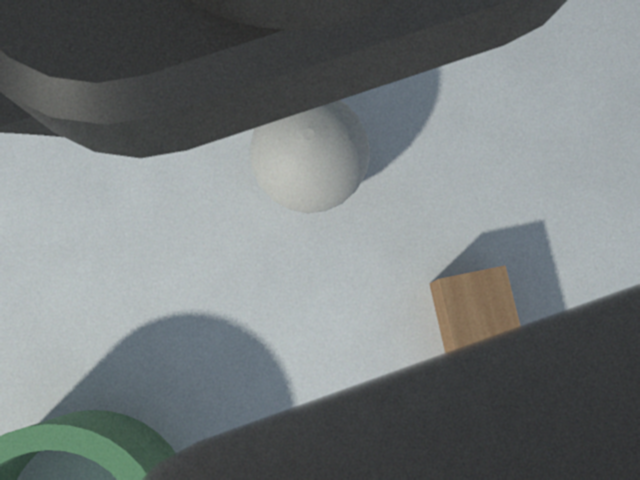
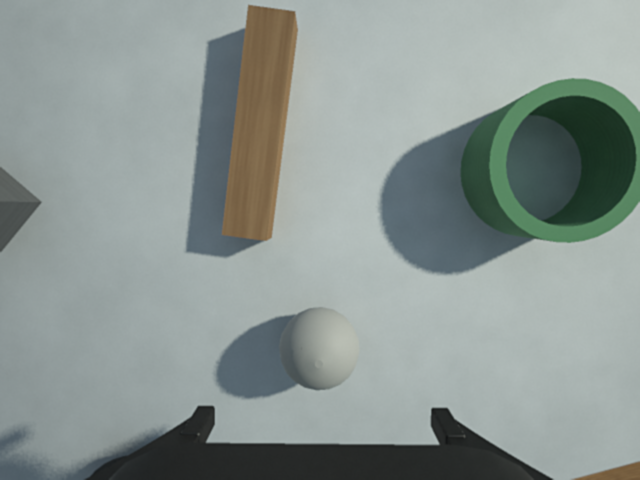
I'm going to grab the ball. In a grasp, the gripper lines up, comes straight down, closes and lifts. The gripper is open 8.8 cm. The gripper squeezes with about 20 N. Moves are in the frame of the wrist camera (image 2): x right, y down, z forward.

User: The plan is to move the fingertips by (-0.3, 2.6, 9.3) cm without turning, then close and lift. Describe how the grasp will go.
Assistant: A finger catches its edge, and pushes it aside.

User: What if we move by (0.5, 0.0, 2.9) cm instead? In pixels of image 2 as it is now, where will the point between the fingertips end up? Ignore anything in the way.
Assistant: (333, 388)

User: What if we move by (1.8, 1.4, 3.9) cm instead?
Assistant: (357, 408)
